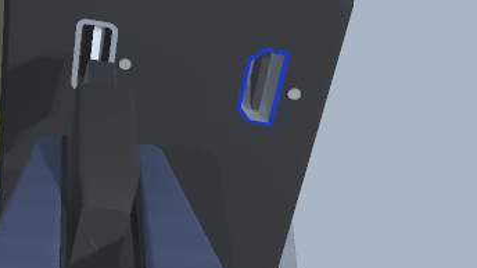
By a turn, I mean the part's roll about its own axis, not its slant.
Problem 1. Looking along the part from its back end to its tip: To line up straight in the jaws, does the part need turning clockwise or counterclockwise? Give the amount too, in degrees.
counterclockwise, 5°
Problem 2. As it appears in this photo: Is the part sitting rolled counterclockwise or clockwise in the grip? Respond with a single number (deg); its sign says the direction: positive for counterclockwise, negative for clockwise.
-5
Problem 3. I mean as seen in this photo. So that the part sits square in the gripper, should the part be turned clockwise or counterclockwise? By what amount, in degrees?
counterclockwise, 5°
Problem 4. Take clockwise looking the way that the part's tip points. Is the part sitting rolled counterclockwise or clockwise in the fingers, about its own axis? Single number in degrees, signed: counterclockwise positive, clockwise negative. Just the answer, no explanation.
-5
